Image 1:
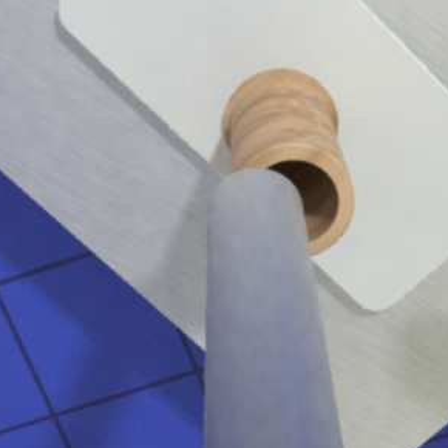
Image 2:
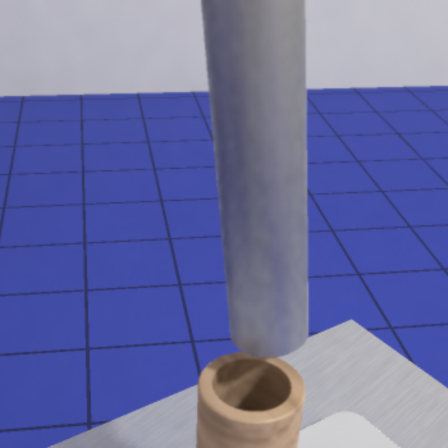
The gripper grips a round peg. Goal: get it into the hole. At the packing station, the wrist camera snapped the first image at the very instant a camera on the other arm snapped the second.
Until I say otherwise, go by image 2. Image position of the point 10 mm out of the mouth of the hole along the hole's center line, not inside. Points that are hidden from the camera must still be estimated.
[254, 350]

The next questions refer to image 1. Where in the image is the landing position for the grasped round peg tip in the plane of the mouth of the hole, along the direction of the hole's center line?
[253, 191]

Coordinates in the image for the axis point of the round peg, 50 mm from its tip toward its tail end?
[268, 379]

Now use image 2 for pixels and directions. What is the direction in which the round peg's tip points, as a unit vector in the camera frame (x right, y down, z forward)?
[0.10, 0.82, 0.57]

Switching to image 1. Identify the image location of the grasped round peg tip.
[254, 207]

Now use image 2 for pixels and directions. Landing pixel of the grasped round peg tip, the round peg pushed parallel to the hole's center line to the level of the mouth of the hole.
[266, 364]

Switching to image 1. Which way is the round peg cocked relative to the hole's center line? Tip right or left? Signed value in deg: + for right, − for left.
0

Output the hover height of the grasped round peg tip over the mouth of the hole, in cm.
0.84 cm

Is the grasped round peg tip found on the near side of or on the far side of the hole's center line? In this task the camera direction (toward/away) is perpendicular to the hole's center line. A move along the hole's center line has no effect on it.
near side

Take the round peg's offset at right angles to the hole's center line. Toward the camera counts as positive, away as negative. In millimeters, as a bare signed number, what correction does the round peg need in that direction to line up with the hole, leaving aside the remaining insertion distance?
-3.4

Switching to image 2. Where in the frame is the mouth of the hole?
[251, 384]

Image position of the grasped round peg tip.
[269, 336]

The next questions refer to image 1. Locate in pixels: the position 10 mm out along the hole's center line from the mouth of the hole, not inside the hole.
[295, 223]

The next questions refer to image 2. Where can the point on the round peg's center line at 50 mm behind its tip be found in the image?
[259, 131]

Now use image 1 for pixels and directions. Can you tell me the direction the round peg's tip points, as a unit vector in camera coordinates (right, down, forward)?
[-0.02, -0.39, 0.92]

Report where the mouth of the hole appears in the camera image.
[292, 203]

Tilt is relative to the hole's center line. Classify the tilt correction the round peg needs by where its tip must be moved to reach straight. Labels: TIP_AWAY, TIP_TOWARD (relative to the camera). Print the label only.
TIP_AWAY

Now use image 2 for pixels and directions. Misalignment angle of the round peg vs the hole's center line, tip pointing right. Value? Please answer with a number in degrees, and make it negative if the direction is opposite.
7
